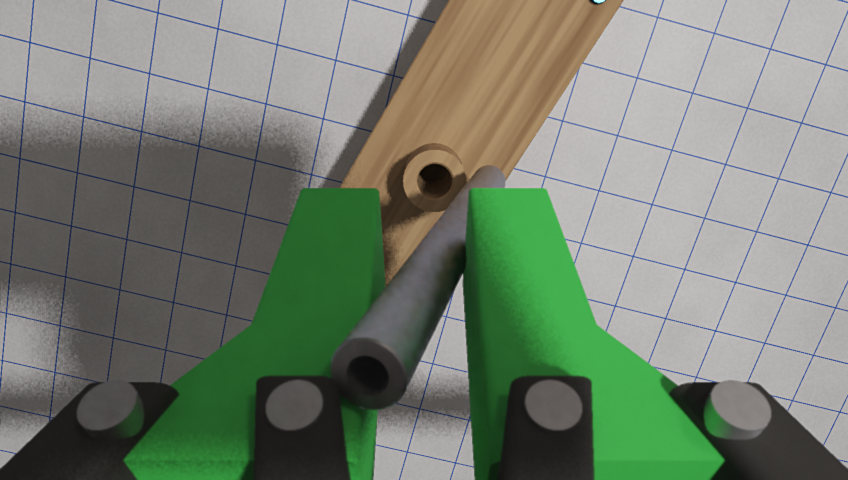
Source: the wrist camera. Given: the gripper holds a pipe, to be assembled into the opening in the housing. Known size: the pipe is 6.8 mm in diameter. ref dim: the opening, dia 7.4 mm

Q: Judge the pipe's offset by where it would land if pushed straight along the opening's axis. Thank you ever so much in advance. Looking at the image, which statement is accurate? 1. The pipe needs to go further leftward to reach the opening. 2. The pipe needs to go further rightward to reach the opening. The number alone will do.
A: 1
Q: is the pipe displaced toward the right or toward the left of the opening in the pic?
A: toward the right
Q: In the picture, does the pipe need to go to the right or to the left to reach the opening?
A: It needs to go to the left.
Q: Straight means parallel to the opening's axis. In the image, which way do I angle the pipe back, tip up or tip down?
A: Tip down
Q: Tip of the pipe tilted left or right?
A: Right
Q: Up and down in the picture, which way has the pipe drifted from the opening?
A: Up
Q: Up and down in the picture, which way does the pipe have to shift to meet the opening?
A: Down
